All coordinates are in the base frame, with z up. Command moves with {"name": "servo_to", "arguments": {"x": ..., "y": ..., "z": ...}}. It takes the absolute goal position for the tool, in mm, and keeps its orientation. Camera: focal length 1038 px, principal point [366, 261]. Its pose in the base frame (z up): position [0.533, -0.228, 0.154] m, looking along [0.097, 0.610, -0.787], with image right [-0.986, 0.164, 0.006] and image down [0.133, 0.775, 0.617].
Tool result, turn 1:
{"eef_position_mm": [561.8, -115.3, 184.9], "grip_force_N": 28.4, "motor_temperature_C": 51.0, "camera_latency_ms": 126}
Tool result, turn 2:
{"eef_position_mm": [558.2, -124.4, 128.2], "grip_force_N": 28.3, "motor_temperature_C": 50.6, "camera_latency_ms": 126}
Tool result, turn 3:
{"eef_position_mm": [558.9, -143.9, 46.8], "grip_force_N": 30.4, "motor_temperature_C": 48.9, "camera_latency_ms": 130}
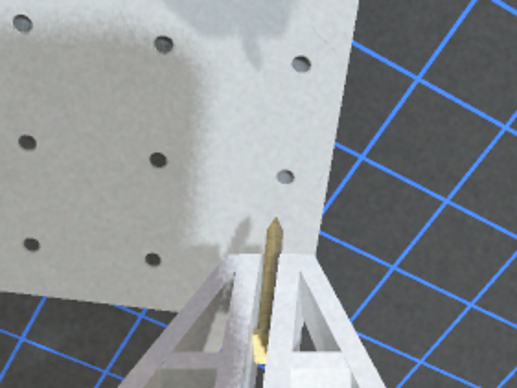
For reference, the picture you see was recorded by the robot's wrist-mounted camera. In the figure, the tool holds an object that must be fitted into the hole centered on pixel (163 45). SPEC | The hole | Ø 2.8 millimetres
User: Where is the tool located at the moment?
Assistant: [558.9, -143.9, 46.8]
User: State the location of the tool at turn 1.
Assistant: [561.8, -115.3, 184.9]
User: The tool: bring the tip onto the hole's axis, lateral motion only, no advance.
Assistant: {"name": "servo_to", "arguments": {"x": 573.0, "y": -163.5, "z": 46.8}}
